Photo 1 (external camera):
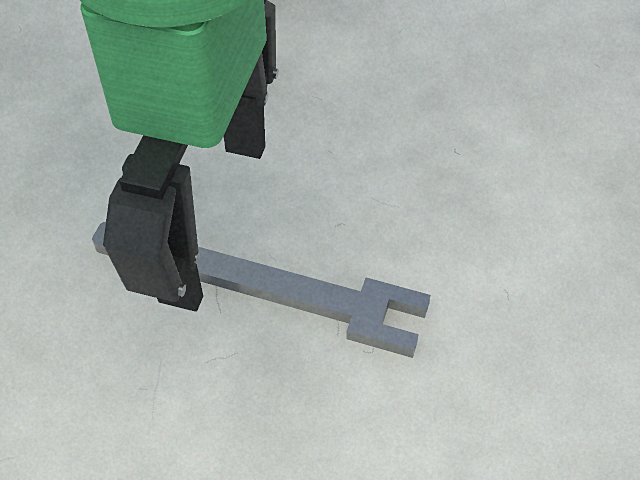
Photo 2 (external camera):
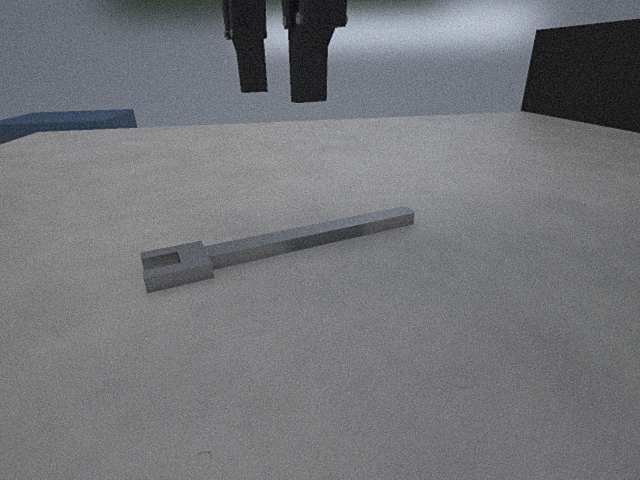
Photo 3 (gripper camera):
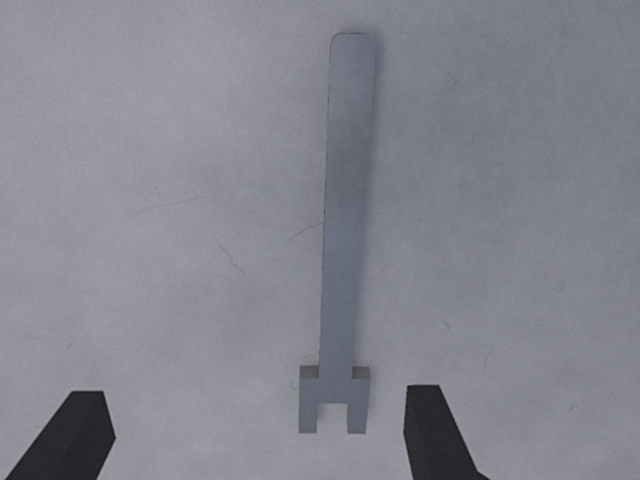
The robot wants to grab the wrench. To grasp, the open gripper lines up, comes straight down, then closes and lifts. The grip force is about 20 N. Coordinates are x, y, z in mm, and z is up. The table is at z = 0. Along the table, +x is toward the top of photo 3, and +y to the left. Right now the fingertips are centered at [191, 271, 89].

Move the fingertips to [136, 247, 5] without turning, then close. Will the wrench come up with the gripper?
Yes.

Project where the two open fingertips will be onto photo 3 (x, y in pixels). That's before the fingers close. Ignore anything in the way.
[252, 364] and [415, 362]

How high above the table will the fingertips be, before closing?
5 mm

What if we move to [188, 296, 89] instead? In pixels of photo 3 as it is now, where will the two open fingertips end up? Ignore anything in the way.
[16, 424] and [308, 419]
